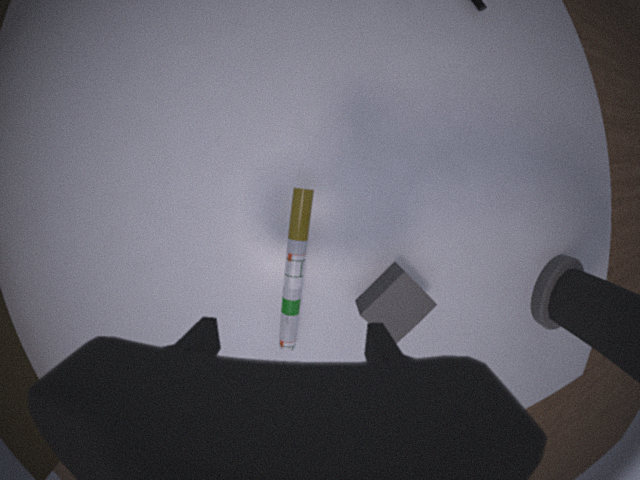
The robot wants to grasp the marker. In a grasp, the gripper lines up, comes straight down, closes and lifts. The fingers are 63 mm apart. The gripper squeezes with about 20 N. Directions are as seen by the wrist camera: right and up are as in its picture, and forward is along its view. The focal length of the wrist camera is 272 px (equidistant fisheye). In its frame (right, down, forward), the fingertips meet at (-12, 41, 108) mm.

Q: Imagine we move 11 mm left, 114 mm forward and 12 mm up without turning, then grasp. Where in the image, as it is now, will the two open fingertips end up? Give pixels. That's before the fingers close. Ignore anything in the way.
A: (254, 274) and (329, 276)

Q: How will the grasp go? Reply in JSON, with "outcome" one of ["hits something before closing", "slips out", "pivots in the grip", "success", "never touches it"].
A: {"outcome": "success"}

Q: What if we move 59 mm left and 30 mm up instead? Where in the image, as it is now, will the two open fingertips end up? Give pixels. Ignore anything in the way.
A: (112, 260) and (224, 267)

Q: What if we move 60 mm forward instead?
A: (252, 302) and (350, 305)

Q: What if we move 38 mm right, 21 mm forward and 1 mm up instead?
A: (308, 320) and (430, 317)

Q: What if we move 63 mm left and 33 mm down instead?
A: (123, 375) and (227, 397)
